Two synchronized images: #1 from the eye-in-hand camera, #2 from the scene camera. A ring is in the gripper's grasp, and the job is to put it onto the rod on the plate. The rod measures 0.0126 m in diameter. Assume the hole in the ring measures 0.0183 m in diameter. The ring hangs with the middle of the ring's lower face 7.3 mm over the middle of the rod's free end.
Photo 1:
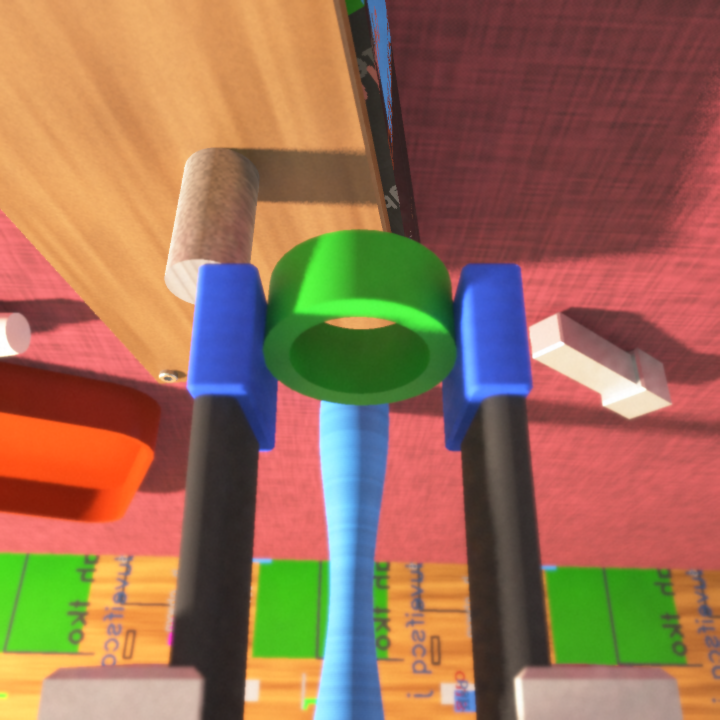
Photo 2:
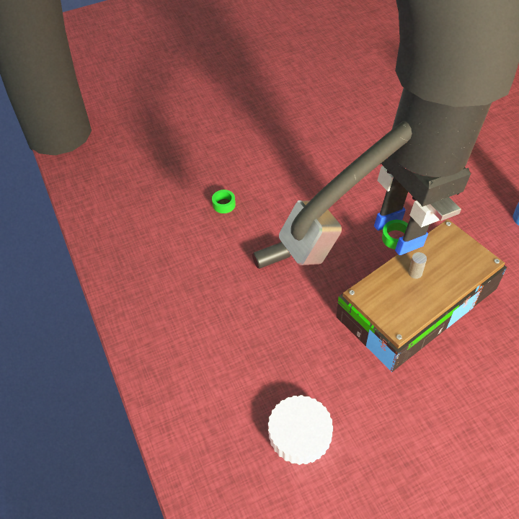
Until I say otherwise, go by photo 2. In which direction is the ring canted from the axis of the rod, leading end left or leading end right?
Right
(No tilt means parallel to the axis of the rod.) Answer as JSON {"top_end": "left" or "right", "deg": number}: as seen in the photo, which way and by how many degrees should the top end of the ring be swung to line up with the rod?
{"top_end": "right", "deg": 2.3}
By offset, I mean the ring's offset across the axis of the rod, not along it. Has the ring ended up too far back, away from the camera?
Yes
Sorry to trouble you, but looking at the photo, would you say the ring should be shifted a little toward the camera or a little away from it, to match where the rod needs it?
toward
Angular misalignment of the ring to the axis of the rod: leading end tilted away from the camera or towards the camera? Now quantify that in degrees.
Away, 2.4 degrees
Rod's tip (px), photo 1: (206, 284)
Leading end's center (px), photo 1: (360, 290)
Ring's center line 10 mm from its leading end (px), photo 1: (359, 351)
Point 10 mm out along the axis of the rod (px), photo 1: (198, 339)
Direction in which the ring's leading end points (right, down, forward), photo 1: [0.01, -0.84, 0.54]
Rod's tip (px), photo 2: (419, 257)
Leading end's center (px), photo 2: (396, 238)
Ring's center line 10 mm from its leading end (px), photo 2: (397, 231)
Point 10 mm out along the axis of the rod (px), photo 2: (421, 251)
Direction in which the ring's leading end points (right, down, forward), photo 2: [0.09, 0.58, 0.81]
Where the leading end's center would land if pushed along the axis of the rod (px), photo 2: (395, 243)
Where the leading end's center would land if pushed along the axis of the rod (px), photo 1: (361, 249)
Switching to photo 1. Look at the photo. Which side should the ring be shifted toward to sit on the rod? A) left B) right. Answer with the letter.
A
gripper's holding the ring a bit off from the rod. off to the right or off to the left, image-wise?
to the right
